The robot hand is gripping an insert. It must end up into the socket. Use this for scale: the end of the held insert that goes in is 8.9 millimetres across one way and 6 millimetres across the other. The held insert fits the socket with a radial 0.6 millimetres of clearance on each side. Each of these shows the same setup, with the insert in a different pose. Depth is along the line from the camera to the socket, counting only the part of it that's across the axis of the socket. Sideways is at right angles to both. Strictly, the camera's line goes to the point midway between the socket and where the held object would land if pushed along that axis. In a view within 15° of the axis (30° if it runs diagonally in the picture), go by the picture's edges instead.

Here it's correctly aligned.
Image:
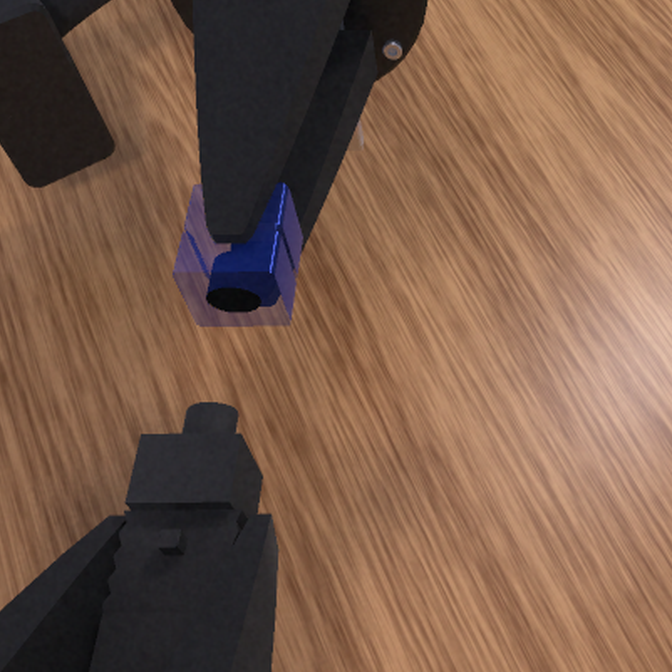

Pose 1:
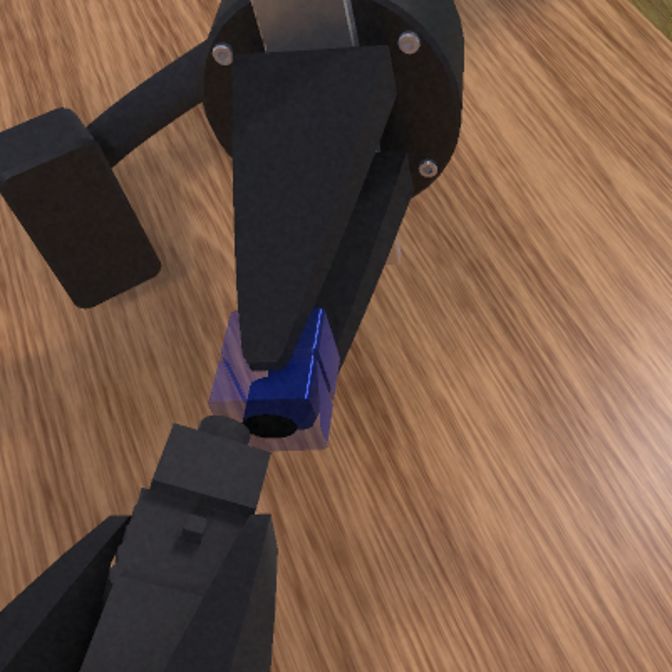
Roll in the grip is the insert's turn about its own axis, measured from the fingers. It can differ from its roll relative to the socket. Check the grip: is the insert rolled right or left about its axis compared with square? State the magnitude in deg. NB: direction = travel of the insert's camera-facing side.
25° right
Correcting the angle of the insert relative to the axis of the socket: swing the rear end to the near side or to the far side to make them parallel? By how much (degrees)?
8° to the far side
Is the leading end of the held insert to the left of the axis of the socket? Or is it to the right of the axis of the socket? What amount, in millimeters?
7.3 mm left
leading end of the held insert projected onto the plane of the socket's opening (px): (229, 412)

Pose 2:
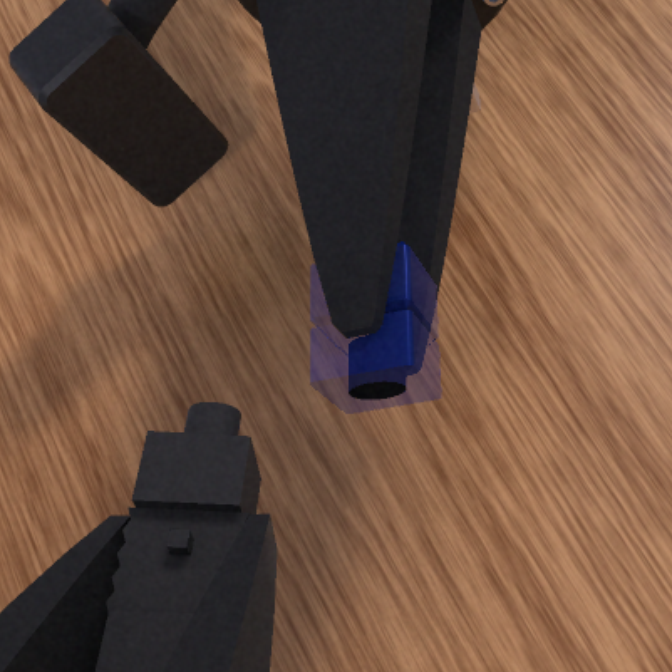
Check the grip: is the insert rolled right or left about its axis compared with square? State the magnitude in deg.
7° right
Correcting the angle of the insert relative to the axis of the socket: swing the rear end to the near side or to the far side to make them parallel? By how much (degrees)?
10° to the far side
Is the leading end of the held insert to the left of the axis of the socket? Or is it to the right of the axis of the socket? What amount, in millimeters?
26.9 mm left
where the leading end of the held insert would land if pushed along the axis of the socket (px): (215, 406)

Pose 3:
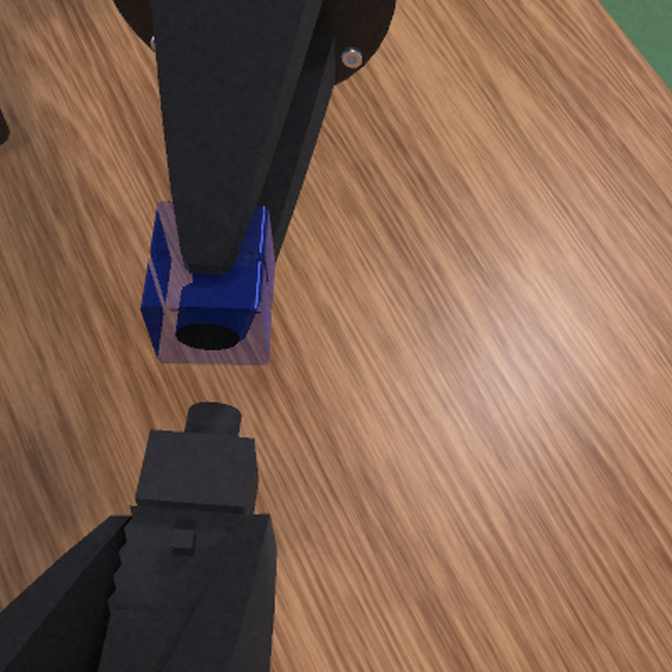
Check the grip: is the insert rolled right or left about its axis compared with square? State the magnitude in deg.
11° right
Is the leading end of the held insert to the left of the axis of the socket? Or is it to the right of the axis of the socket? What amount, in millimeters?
2.6 mm right
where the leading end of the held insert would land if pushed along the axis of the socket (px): (219, 376)

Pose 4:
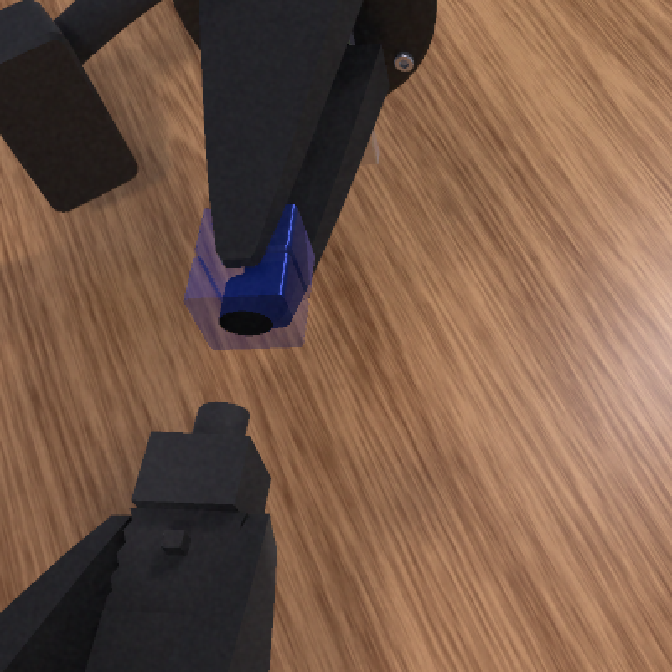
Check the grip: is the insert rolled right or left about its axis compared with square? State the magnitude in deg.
0°
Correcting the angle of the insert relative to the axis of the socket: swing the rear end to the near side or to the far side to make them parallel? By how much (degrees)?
1° to the near side
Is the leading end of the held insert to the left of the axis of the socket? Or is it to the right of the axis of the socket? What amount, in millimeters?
1.0 mm left
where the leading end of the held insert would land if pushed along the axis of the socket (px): (241, 315)

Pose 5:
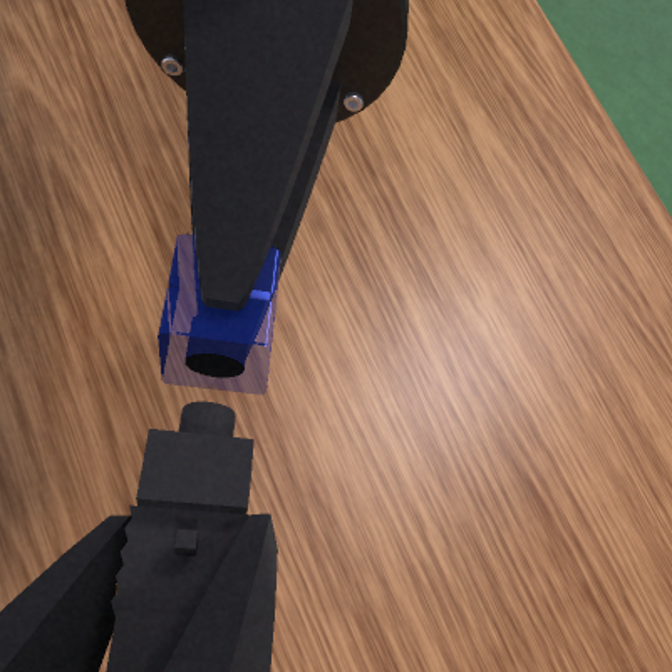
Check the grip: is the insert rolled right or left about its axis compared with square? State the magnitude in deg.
16° right
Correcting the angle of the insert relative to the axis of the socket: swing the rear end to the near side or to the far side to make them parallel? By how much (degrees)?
0°
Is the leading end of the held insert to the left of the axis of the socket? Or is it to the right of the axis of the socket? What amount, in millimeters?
0.2 mm right
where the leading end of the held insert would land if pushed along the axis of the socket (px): (216, 366)

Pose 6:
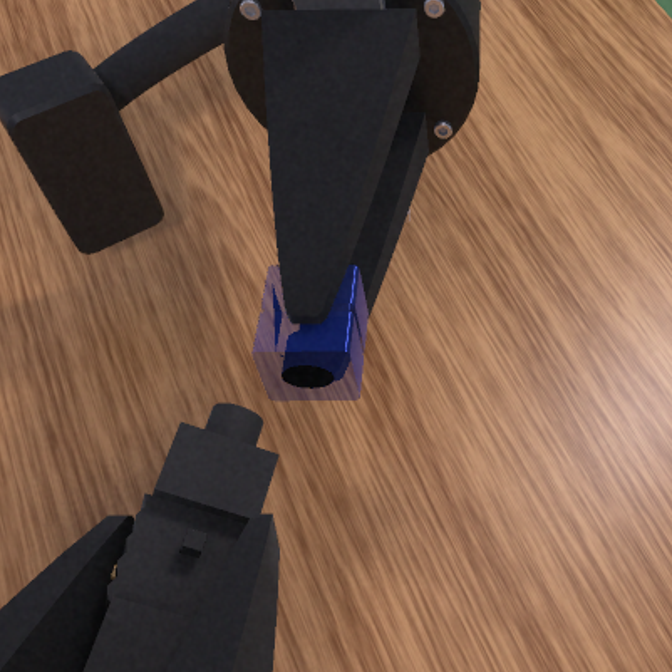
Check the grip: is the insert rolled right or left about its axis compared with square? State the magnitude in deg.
25° right
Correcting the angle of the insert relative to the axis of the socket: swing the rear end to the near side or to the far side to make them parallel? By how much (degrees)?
3° to the near side
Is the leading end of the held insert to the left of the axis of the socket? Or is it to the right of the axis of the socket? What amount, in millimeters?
10.9 mm left
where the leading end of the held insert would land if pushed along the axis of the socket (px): (253, 340)

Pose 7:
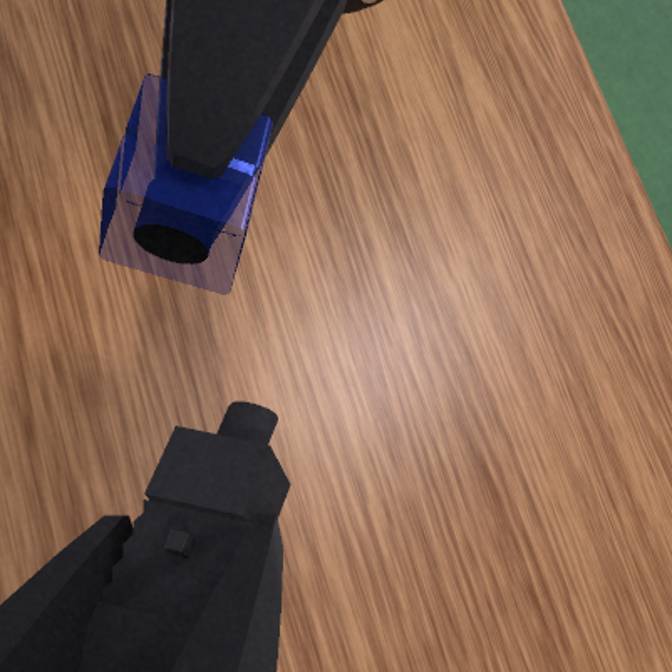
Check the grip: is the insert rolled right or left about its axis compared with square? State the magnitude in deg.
0°
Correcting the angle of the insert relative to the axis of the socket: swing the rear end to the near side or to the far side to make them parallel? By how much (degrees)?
6° to the near side
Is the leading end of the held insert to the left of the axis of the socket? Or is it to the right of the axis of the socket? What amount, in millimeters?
17.4 mm right
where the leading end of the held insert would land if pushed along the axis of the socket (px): (259, 384)
